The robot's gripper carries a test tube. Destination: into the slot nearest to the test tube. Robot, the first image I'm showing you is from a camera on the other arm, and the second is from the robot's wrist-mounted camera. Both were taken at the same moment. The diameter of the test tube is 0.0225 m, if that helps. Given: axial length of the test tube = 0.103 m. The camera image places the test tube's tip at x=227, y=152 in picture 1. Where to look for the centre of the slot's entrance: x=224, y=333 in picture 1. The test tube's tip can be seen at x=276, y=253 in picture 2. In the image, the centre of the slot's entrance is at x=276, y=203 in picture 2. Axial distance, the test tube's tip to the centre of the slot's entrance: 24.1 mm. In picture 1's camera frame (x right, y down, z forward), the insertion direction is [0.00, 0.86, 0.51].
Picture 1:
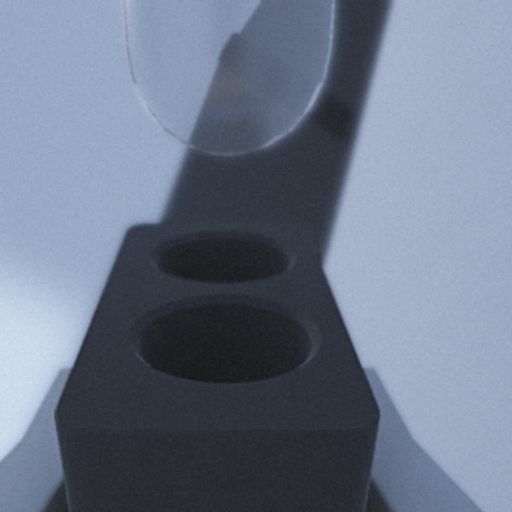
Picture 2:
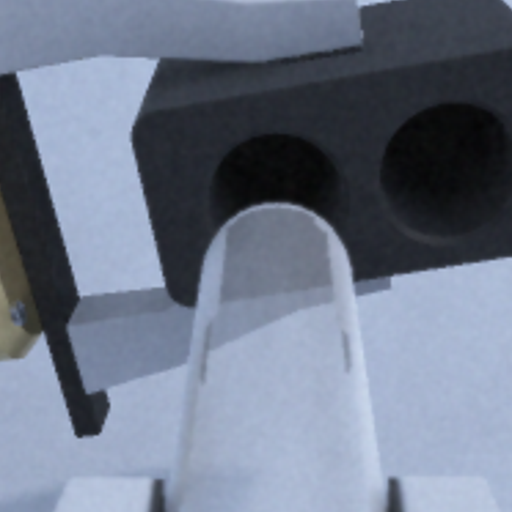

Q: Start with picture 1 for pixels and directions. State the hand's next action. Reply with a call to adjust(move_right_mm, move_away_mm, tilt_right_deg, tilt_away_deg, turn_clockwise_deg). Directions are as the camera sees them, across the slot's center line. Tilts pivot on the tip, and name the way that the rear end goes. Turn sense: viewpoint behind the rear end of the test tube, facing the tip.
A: adjust(-0.2, 0.0, 0, 0, 0)

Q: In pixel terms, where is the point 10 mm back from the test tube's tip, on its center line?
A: x=227, y=58

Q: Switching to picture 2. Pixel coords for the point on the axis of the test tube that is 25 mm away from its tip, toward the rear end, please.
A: x=276, y=317

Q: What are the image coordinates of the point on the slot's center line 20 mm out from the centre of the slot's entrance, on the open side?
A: x=276, y=243

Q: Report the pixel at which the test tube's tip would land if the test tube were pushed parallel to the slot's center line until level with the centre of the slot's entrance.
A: x=276, y=204

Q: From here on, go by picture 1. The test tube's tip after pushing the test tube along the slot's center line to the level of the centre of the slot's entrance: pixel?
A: x=225, y=333
